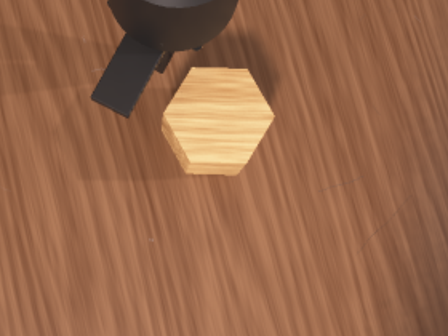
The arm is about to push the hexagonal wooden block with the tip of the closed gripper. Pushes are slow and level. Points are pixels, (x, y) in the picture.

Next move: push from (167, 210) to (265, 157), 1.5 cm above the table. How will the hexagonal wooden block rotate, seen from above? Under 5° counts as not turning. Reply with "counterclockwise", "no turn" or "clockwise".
counterclockwise
